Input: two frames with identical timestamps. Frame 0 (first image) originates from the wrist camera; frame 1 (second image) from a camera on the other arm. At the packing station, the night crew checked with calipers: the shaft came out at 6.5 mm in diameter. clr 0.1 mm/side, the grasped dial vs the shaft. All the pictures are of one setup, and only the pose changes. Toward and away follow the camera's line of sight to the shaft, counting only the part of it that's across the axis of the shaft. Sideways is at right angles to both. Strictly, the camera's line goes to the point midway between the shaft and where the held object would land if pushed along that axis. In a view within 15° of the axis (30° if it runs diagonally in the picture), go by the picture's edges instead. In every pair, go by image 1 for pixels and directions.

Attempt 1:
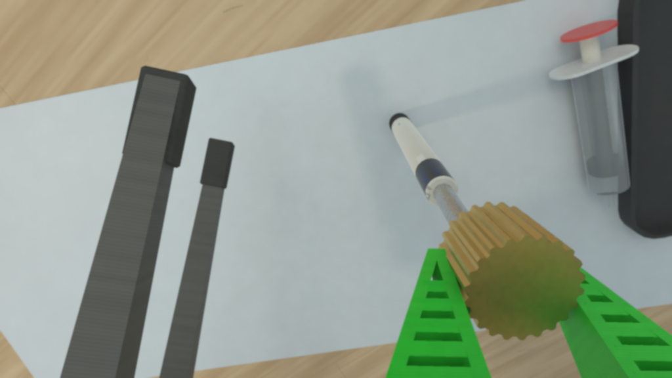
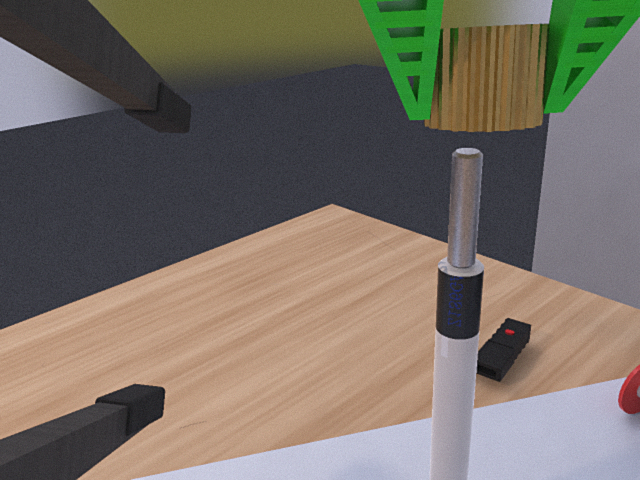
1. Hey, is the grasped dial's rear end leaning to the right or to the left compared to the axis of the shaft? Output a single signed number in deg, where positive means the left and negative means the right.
-3.9
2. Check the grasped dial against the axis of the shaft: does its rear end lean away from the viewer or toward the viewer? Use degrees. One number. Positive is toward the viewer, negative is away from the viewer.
4.8
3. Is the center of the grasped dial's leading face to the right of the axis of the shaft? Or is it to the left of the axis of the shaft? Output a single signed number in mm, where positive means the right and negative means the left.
2
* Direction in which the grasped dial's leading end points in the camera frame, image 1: [0.00, -0.31, 0.95]

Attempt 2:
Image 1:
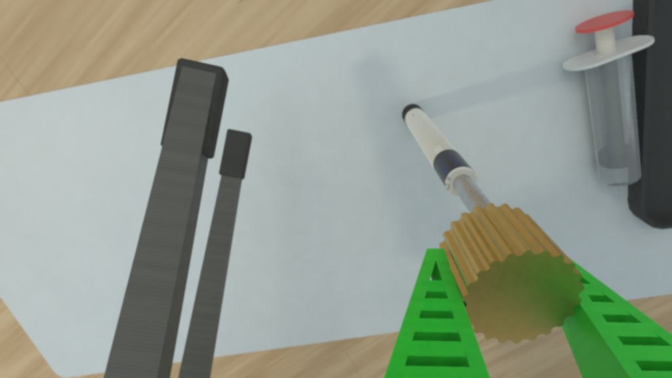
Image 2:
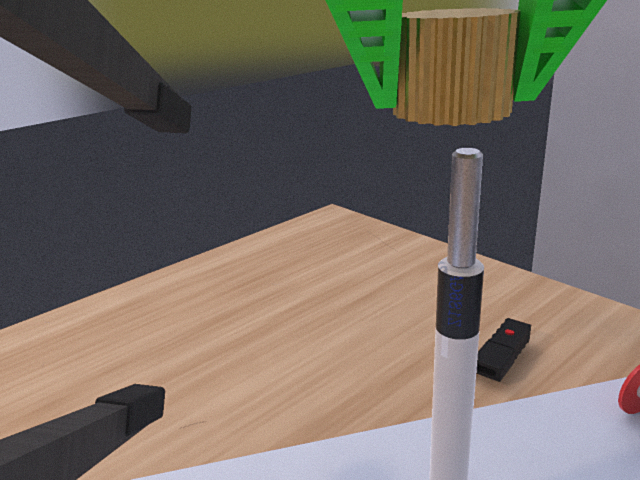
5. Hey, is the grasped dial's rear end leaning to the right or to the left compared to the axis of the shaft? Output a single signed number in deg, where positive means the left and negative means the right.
0.0
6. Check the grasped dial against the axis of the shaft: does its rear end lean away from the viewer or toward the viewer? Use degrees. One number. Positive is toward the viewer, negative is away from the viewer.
0.0
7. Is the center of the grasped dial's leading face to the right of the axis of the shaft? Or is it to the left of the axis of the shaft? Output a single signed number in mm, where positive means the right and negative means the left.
-4
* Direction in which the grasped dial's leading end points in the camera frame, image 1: [0.00, -0.43, 0.90]

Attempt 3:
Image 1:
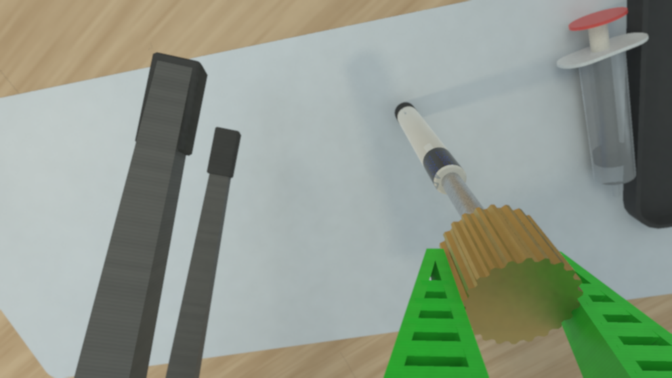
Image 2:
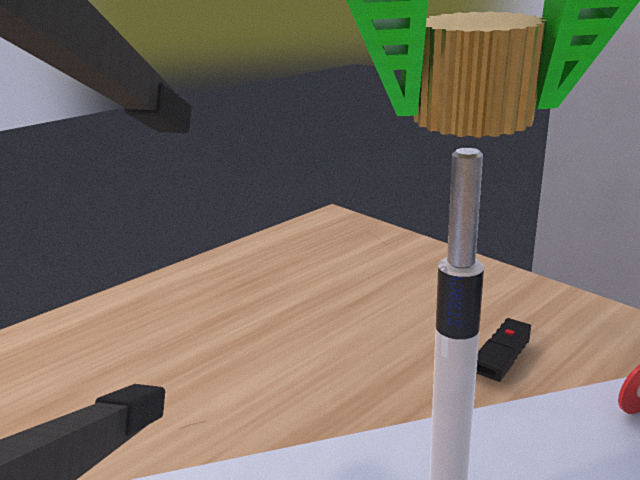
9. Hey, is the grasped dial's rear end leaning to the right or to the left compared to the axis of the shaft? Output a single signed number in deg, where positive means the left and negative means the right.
2.4
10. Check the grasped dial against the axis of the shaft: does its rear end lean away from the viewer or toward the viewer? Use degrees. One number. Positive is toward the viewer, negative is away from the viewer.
-3.1
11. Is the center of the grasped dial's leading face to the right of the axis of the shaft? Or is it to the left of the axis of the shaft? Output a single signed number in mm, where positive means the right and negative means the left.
-1
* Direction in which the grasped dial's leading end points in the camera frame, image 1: [0.00, -0.49, 0.87]
